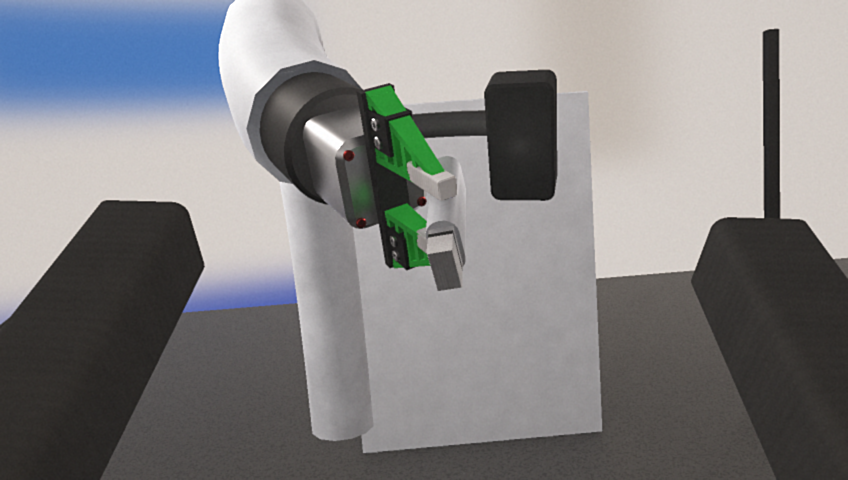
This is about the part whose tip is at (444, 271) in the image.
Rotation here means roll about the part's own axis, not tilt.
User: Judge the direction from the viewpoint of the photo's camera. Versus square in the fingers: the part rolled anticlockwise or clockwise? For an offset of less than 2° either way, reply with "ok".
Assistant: anticlockwise
